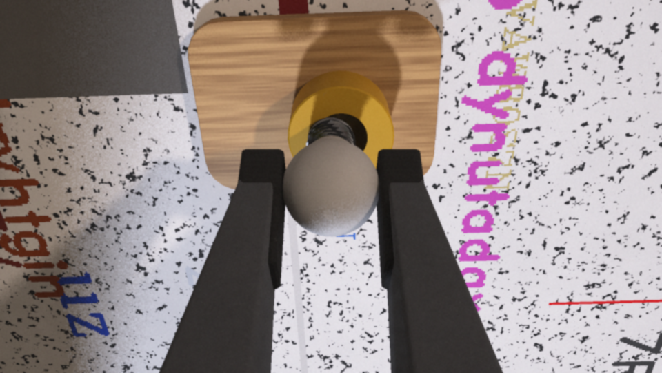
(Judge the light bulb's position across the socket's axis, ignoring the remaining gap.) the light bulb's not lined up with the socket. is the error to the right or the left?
to the left
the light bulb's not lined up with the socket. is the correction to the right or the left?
to the right
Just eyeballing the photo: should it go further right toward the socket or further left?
It should go further right.
